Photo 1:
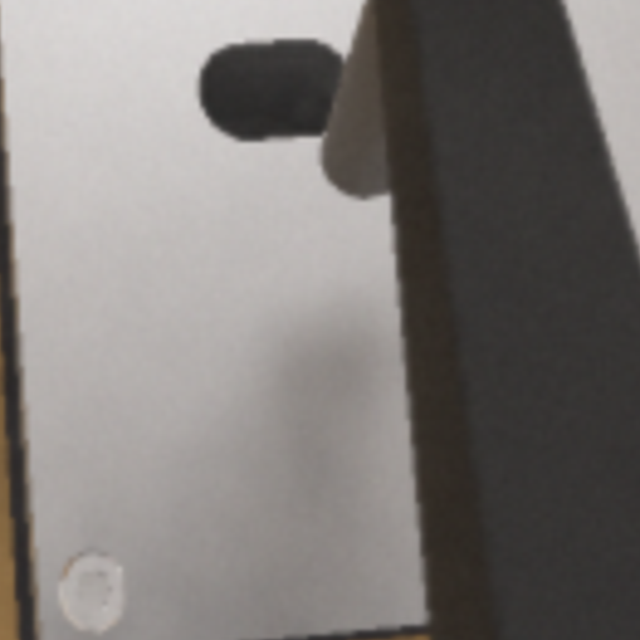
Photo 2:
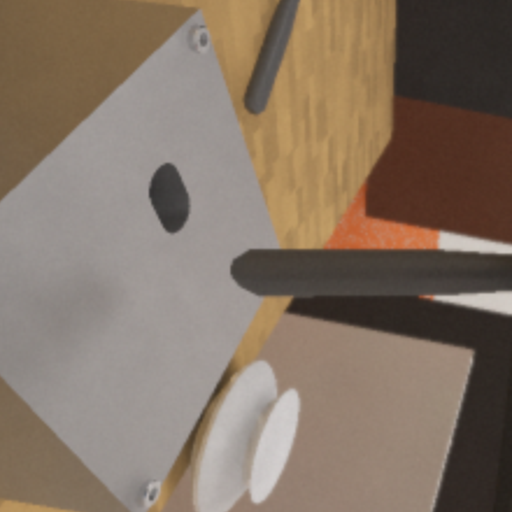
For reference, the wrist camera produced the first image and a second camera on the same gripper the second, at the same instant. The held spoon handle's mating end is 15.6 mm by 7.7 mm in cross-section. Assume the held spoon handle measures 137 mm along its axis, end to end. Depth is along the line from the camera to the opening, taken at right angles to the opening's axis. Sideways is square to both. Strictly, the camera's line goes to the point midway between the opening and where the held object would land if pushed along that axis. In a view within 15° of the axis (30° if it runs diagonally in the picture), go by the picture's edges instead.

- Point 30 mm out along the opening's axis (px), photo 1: (318, 3)
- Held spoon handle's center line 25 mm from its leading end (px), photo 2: (346, 273)
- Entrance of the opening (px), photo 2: (170, 198)
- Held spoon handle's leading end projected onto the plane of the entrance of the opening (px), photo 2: (143, 259)
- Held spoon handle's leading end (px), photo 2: (237, 273)
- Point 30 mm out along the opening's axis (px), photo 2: (287, 215)
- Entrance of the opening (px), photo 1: (277, 88)
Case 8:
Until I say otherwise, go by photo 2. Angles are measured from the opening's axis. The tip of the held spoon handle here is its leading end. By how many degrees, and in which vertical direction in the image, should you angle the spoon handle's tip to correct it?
8° up
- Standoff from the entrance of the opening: 23 mm
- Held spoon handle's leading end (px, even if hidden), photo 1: (385, 165)
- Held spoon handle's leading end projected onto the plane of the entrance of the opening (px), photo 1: (344, 217)
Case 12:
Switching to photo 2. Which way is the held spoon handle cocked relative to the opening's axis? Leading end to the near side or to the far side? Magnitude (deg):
Near side, 6°
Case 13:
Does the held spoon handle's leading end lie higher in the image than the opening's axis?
No
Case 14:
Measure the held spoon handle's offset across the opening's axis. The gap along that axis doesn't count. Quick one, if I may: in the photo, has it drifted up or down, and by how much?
Down, 15 mm
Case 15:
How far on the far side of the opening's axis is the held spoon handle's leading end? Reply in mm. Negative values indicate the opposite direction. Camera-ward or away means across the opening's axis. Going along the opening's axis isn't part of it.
-5
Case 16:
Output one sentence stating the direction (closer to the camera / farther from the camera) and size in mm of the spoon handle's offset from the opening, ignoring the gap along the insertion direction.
The spoon handle is 5 mm closer to the camera.
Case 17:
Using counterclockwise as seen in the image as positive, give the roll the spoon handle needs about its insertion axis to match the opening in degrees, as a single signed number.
-15
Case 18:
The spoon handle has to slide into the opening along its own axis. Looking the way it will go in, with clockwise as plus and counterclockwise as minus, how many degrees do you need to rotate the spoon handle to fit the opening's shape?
+15°
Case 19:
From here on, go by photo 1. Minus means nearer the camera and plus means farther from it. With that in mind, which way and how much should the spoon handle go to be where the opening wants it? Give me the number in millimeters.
+8 mm
